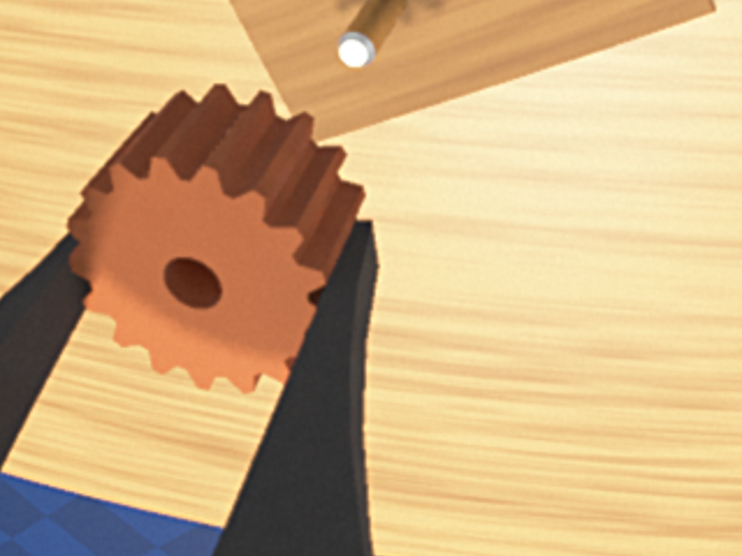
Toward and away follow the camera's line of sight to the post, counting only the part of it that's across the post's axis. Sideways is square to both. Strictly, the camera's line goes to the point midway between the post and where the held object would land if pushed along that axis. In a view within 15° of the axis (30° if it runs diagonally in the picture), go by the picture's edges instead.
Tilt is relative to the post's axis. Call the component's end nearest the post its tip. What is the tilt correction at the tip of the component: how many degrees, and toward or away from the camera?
3.1° toward the camera

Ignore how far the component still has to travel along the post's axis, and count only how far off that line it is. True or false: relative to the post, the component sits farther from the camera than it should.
True

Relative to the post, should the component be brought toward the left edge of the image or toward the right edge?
It should be brought toward the right edge.

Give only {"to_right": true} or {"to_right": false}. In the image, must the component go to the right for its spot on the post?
{"to_right": true}

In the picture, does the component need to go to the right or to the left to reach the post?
It needs to go to the right.
